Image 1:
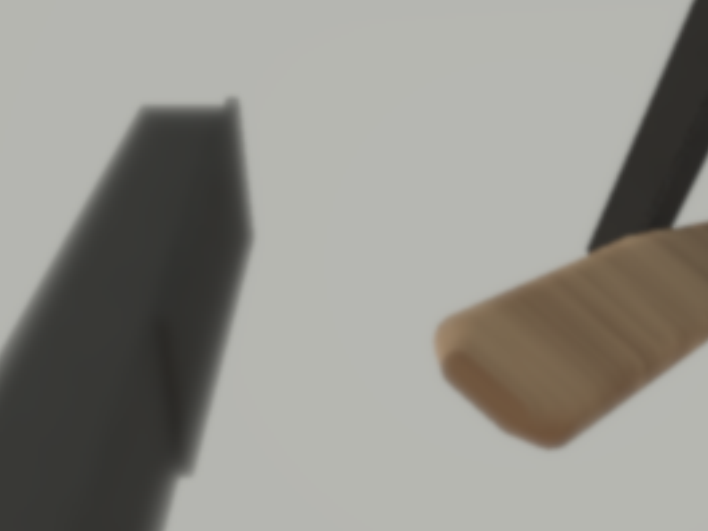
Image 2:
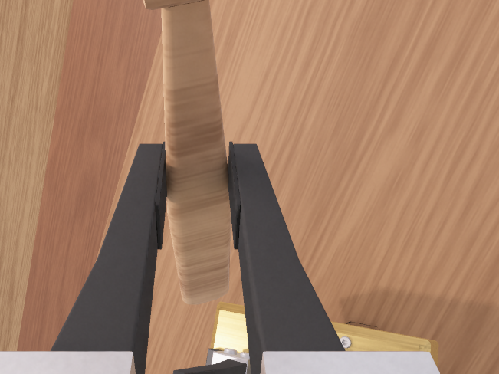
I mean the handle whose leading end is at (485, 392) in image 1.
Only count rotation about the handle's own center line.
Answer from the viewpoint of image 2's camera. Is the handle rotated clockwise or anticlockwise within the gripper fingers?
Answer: Anticlockwise
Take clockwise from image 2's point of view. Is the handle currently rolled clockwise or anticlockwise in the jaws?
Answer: Anticlockwise
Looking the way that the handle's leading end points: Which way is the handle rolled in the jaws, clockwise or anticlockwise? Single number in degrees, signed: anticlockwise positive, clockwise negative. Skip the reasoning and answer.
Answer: 16
